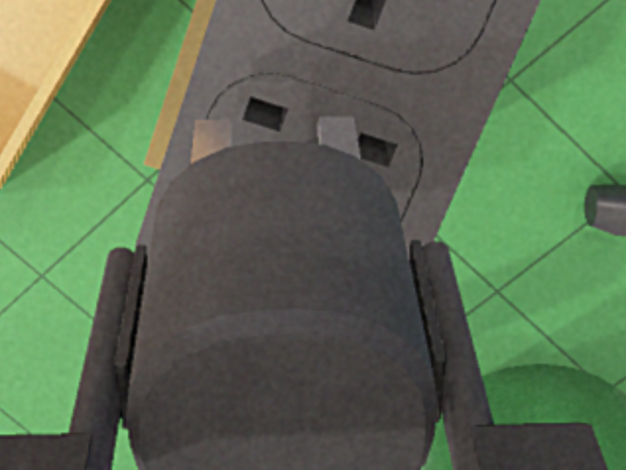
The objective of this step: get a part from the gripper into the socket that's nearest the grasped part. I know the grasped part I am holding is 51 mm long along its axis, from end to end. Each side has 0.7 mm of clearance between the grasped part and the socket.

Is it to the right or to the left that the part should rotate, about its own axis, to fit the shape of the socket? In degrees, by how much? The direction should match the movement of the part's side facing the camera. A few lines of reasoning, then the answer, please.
Across its leading end, its midline runs from (198, 169) to (351, 165)
Matched to the socket, that would run from (201, 149) to (347, 185)
So it's rolled about 18° to the left
Answer: right, 18°

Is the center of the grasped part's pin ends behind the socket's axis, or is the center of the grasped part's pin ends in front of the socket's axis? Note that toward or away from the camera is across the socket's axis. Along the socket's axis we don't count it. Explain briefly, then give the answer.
Leading end at (275, 167), socket at (304, 173)
Gap along the axis ≈ 6.8 mm
Pushed straight in, it lands at (277, 147)
Its miss has a component of 23.4 px toward the viewer
Scale that way ≈ 4.59 px/mm
Offset = 23.4 / 4.59 = 5.1 mm
Answer: in front

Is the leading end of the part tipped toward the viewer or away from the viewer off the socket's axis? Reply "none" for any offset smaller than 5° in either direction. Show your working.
If it were straight, the part would be seen about 33° from end-on
It's seen about 41° from end-on
Its back end leans 41 - 33 = 8° away from the viewer, so its leading end points toward the viewer
Answer: toward

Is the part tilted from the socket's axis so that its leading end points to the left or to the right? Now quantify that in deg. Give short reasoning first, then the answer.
Leading end at (275, 167)
50 mm back along its center line: (282, 433)
If it were straight, that would be at (249, 392)
The difference has a component of 37.0 px to the right
At about 7.77 px/mm, that's 37.0 / 7.77 = 4.8 mm
Its back end leans asin(4.8 / 50) = 6° that way, so its leading end points to the left
Answer: left, 6°

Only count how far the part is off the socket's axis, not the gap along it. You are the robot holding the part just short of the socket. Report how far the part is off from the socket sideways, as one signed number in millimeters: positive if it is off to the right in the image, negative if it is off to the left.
-5.5 mm

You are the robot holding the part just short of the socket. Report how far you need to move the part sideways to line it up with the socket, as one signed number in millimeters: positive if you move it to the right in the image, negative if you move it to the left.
+5.5 mm
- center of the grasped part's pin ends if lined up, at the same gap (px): (302, 194)
